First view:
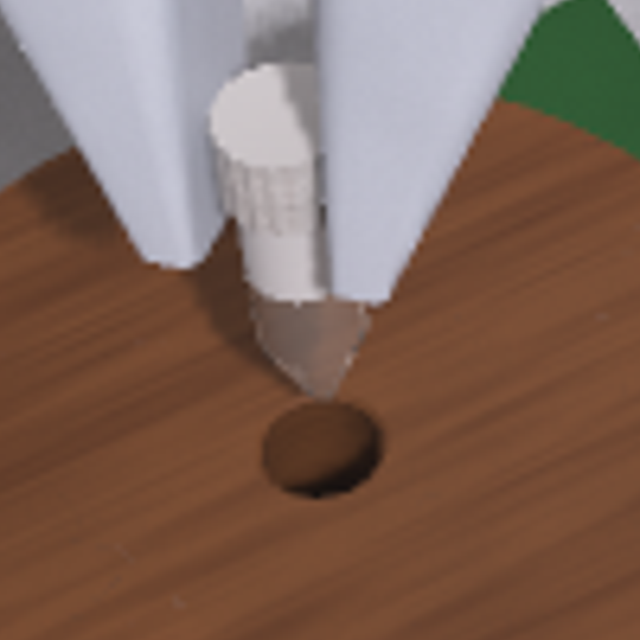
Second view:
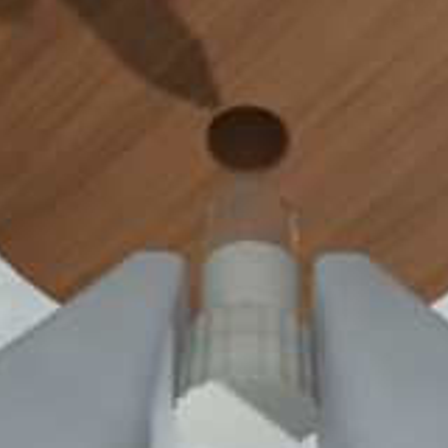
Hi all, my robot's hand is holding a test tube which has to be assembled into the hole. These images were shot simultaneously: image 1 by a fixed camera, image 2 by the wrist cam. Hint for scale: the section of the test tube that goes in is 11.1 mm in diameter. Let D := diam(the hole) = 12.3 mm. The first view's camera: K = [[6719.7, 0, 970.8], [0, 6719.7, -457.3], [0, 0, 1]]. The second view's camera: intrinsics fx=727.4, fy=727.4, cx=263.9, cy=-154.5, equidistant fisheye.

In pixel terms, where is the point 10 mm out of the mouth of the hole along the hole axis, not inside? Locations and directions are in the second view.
(246,181)
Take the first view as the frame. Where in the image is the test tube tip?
(321,390)
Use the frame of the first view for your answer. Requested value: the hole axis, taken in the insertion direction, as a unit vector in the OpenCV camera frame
[0.02, 0.70, 0.71]
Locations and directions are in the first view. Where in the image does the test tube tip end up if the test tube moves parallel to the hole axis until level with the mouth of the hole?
(329,446)
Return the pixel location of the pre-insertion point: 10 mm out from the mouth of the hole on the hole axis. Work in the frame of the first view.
(312,384)
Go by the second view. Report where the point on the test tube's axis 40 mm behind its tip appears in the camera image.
(247,408)
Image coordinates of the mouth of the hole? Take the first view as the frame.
(321,444)
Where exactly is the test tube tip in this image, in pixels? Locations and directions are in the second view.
(252,178)
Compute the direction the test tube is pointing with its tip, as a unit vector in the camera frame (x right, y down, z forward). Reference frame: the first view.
[0.03, 0.73, 0.68]
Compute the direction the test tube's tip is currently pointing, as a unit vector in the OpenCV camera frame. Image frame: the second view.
[0.00, -0.17, 0.99]
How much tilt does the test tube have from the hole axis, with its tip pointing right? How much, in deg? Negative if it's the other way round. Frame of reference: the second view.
+1
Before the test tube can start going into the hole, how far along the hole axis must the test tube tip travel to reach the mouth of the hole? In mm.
9 mm
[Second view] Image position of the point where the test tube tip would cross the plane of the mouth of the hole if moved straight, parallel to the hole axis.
(252,141)
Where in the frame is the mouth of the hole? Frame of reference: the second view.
(246,141)
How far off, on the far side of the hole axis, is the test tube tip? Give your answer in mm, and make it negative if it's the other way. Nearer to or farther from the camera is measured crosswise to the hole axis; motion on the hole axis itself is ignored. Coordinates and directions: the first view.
0
